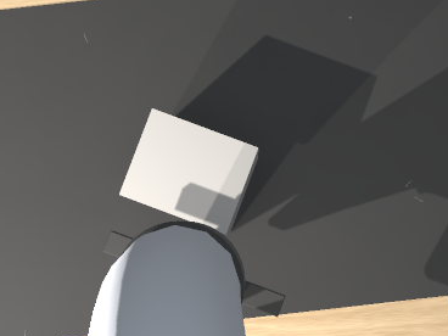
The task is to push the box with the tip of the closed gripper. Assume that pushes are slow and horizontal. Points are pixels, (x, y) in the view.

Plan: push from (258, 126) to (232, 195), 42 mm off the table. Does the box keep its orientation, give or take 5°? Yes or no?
No
